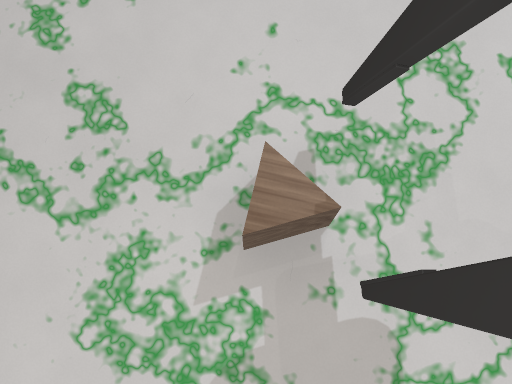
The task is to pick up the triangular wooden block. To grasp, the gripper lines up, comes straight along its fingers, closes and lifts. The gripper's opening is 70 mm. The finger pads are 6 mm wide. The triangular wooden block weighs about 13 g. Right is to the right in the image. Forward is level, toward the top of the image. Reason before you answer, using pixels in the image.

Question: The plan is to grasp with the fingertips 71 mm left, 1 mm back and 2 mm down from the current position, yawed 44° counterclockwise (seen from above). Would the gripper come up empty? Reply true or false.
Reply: Open fingertips: (109, 135) and (236, 256)
Their height above the table: 26 mm
Way in: clear.
The fingers overlap it by 11 mm from their tips.
They only catch its edge, so the first finger pushes it aside.
Answer: true
